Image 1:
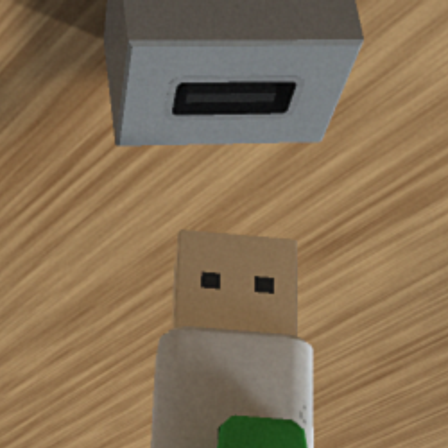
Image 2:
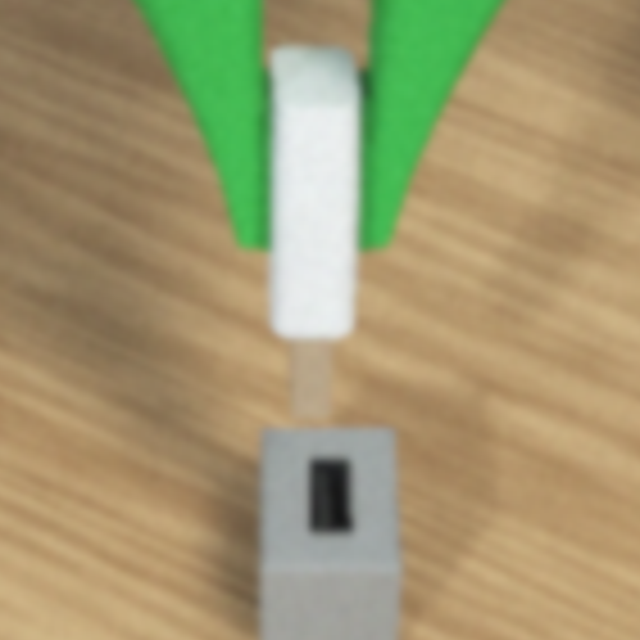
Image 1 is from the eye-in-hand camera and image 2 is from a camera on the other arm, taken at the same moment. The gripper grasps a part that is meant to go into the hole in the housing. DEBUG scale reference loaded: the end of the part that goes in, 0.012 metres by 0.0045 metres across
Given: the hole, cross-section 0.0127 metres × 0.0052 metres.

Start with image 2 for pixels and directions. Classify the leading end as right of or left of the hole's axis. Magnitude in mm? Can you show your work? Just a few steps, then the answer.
Leading end at [308, 390], hole at [330, 495]
Gap along the axis ≈ 16.0 mm
Pushed straight in, it lands at [305, 486]
Its miss has a component of 24.6 px left
Scale that way ≈ 8.4 px/mm
Offset = 24.6 / 8.4 = 2.9 mm
Final answer: Left, 2.9 mm

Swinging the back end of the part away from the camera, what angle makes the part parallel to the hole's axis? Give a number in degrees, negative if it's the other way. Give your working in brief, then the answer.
If it were straight, the part would be seen about 46° from end-on
It's seen about 55° from end-on
Its back end leans 55 - 46 = 9° farther from the camera, so its leading end points closer to the camera
Final answer: -9

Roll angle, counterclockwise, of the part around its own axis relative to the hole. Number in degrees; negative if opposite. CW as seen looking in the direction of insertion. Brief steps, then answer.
Across its leading end, its midline runs from [289, 391] to [328, 390]
Matched to the hole, that would run from [289, 390] to [328, 390]
So it's rolled about 2° counterclockwise
Final answer: 2

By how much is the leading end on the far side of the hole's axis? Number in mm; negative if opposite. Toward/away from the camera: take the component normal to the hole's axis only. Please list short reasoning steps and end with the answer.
Image 2: leading end at [308, 390], hole at [330, 495]
Image 1: leading end at [235, 244], hole at [233, 98]
Let g be the gap along the axis, d the offset away from image 2's camera, and s the offset to the right in image 2
s ≈ -2.9 mm
In image 2 it looks 12.1 mm out along the axis: 0.7 g + 0.72 d = 12.1
In image 1 it looks 14.1 mm out along the axis: 0.79 g - 0.2 d - 0.58 s = 14.1
Solving: g = 16.0 mm, d = 1.2 mm
Final answer: 1.2

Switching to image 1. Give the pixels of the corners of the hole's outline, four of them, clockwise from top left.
[177, 82], [298, 80], [286, 113], [170, 115]

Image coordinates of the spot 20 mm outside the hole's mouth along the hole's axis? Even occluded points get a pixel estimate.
[260, 263]

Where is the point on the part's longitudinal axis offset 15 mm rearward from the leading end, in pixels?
[231, 378]

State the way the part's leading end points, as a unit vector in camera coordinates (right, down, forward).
[0.05, -0.93, 0.37]

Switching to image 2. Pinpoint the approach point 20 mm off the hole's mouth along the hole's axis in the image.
[334, 374]

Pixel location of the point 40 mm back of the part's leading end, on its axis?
[314, 88]

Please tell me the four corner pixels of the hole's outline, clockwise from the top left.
[307, 458], [350, 458], [353, 534], [308, 534]

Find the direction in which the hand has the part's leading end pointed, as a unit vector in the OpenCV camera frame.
[-0.08, 0.84, 0.54]

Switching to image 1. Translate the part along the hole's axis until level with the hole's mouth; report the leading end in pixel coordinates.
[215, 116]

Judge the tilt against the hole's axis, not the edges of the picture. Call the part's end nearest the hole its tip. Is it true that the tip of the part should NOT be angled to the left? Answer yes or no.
no

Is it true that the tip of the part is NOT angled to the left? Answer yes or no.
yes
